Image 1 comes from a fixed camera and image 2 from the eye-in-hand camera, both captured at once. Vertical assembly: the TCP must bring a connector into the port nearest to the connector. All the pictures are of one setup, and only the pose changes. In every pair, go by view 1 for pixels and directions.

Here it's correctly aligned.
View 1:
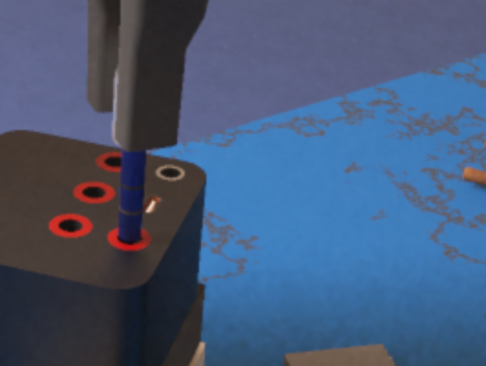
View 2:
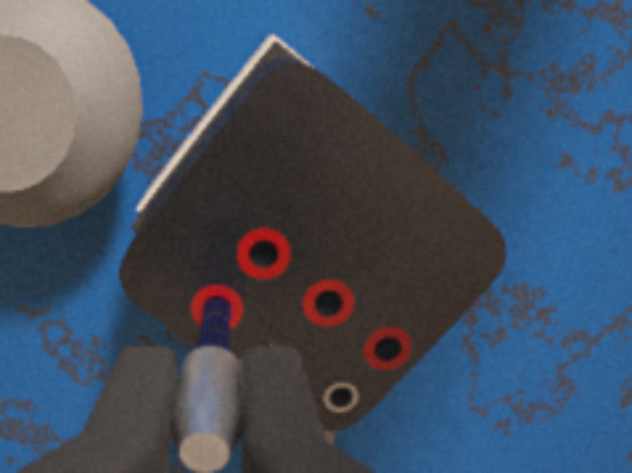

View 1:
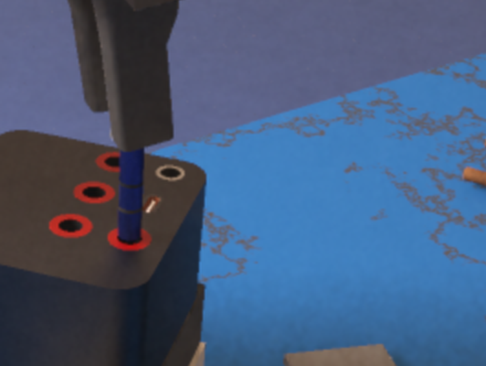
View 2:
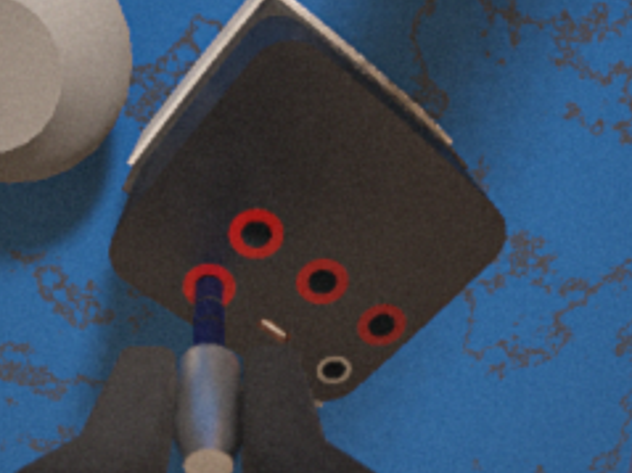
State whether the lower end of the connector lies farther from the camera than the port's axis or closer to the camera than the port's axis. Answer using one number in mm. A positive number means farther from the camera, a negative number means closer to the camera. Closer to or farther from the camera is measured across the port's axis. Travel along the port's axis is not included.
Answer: 0.0
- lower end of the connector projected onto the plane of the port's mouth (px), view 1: [129, 238]
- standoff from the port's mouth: 0.2 mm
